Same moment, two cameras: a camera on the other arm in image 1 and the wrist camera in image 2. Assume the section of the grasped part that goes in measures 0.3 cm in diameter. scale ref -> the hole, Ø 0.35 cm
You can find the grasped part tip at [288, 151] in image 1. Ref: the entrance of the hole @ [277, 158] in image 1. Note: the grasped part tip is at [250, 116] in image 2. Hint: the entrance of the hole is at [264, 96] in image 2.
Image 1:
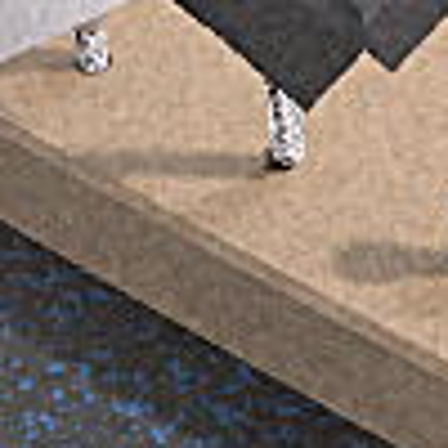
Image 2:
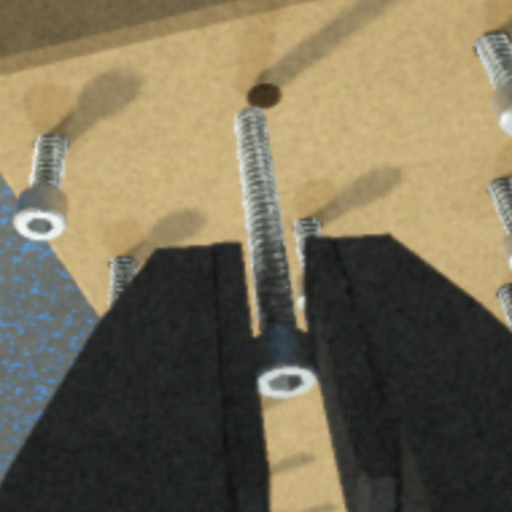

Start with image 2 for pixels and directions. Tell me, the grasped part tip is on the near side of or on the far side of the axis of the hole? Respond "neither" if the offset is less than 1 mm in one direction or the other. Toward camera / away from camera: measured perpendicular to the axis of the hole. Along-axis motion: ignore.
neither
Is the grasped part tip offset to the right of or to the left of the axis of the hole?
Left
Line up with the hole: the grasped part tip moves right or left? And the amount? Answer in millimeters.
2 mm right
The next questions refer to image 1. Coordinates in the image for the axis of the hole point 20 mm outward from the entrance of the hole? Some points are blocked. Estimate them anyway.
[265, 12]
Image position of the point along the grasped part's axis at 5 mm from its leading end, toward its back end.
[285, 116]
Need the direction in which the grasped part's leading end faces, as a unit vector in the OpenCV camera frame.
[0.04, 0.68, 0.73]
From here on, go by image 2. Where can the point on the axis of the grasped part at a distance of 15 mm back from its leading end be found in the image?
[268, 254]
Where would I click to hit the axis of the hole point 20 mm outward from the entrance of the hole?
[290, 284]
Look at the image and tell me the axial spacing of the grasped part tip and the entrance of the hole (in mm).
2
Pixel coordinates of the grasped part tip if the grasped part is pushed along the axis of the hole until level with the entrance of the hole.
[248, 98]
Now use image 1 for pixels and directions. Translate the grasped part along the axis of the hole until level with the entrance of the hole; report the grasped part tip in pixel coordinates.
[289, 167]
